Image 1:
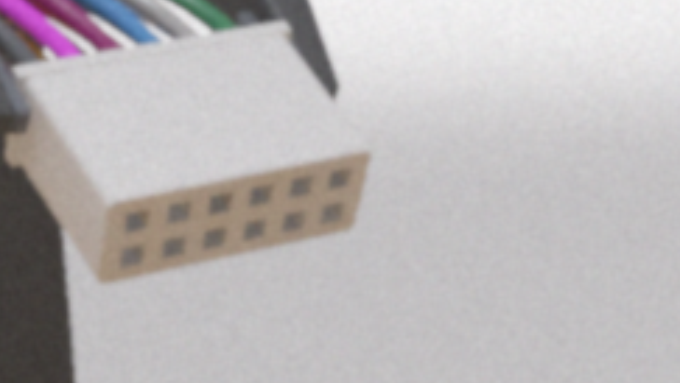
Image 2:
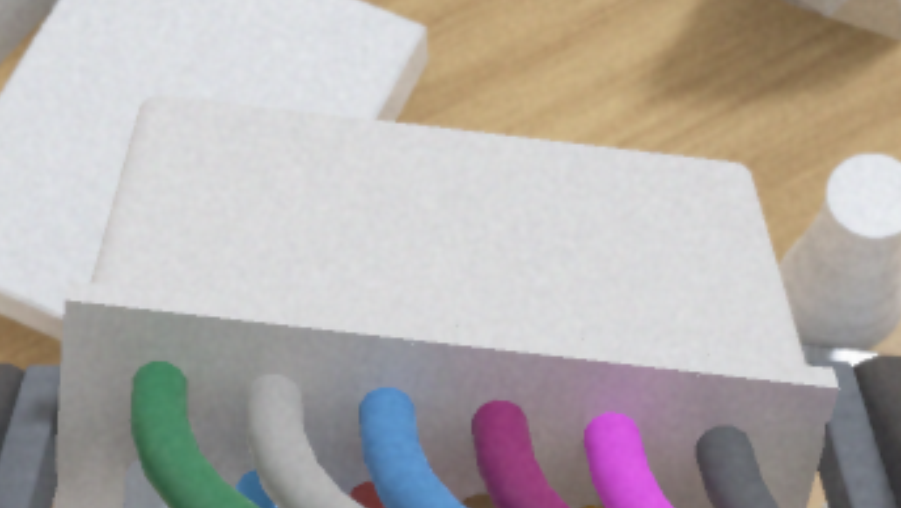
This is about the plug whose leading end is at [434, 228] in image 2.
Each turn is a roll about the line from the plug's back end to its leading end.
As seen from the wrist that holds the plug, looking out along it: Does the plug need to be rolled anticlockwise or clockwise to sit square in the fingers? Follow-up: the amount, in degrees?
Anticlockwise, 8 degrees
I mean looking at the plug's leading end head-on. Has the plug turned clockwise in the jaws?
No
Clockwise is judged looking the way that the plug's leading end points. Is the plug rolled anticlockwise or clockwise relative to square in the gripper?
Clockwise
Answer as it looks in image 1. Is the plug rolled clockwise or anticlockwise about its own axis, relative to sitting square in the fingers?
Anticlockwise
